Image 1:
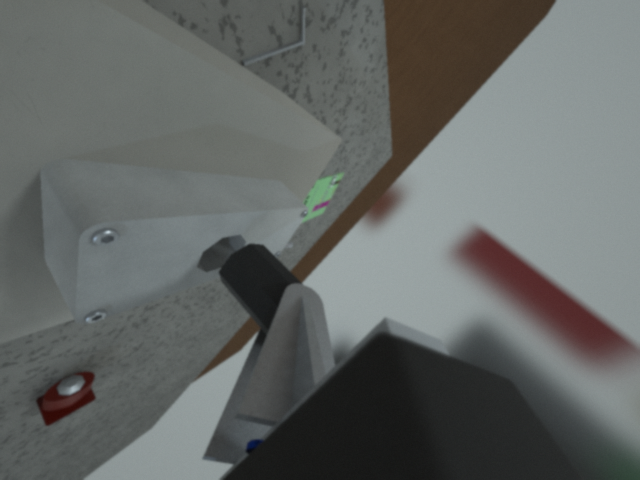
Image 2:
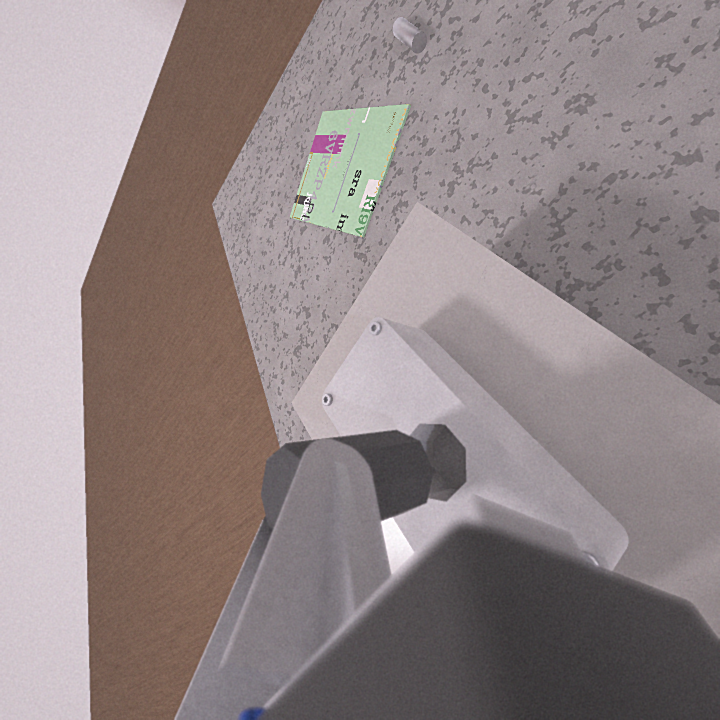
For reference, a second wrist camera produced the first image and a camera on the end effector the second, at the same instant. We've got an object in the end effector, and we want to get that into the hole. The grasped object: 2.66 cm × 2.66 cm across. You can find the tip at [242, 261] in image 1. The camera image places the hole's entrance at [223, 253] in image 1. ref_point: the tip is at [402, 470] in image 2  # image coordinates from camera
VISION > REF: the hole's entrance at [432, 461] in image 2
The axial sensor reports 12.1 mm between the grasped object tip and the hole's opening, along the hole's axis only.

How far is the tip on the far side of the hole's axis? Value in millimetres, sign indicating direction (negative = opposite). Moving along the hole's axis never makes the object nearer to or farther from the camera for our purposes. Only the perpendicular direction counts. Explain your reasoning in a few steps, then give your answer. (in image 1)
Image 1: tip at [242, 261], hole at [223, 253]
Image 2: tip at [402, 470], hole at [432, 461]
Let g be the gap along the axis, d the offset away from image 1's camera, and s the offset to the right in image 1
s ≈ 4.8 mm
In image 1 it looks 9.2 mm out along the axis: 0.88 g + 0.48 d - 0.01 s = 9.2
In image 2 it looks 1.4 mm across the axis (down is positive): -0.96 d - 0.28 s = 1.4
Solving: g = 12.1 mm, d = -2.9 mm
=> -2.9
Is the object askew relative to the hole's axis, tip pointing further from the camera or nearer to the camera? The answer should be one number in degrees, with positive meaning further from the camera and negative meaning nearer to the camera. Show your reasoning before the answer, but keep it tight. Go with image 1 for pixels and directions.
If it were straight, the object would be seen about 66° from end-on
It's seen about 63° from end-on
Its back end leans 66 - 63 = 3° nearer to the camera, so its tip points further from the camera
=> 3
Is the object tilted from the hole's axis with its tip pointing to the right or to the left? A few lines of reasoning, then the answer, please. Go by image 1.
Tip at [242, 261]
30 mm back along its center line: [278, 301]
If it were straight, that would be at [276, 303]
The difference has a component of 2.6 px to the right
At about 2.09 px/mm, that's 2.6 / 2.09 = 1.2 mm
Its back end leans asin(1.2 / 30) = 2° that way, so its tip points to the left
=> Left
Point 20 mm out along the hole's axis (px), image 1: [244, 279]
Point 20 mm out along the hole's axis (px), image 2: [399, 466]
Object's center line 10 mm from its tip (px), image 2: [383, 474]
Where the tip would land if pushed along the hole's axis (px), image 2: [421, 466]
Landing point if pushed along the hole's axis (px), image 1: [229, 246]
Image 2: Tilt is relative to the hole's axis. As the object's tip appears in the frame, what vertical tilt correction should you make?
Tip tilted down
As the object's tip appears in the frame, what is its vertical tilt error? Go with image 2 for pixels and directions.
Tip tilted up
